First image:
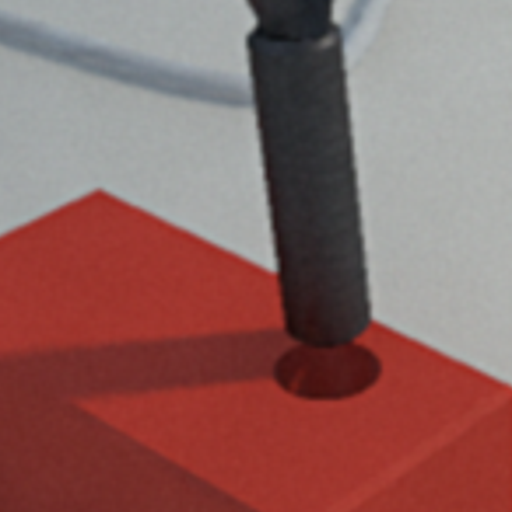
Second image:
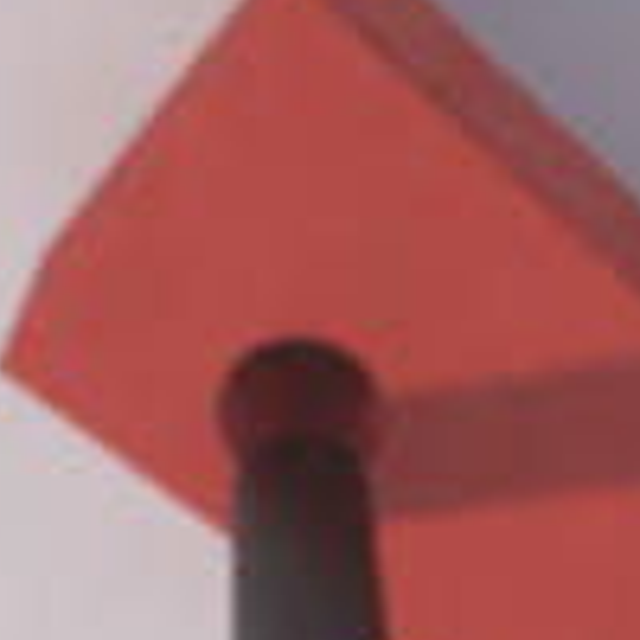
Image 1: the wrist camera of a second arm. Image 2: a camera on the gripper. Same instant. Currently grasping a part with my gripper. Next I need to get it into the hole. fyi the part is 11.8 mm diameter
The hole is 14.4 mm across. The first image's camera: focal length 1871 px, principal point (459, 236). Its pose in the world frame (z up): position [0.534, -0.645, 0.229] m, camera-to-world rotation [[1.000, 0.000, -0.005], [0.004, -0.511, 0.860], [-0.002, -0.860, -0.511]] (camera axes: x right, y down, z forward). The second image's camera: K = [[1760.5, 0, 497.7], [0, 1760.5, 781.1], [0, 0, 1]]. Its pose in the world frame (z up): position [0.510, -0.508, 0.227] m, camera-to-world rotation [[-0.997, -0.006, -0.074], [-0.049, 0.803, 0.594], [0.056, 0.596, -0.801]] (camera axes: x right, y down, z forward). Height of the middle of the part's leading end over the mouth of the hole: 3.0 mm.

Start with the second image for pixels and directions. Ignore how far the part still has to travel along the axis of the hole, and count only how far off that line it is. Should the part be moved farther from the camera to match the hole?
No
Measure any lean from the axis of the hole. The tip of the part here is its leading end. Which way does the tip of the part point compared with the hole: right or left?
Left
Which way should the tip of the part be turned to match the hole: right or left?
Right
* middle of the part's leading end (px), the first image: (329, 328)
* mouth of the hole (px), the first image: (327, 369)
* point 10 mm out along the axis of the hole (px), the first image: (324, 305)
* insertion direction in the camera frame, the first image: [0.00, 0.86, 0.51]
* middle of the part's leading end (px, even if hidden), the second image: (301, 488)
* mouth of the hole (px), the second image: (301, 416)
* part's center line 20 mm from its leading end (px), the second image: (308, 611)
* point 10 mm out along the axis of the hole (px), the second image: (296, 469)
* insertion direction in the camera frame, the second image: [-0.06, -0.60, 0.80]
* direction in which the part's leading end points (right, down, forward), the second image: [-0.12, -0.60, 0.79]
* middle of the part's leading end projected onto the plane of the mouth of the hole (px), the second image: (302, 472)
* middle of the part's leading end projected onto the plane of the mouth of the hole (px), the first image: (329, 346)
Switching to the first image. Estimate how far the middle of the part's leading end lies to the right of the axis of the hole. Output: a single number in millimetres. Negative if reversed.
0.5
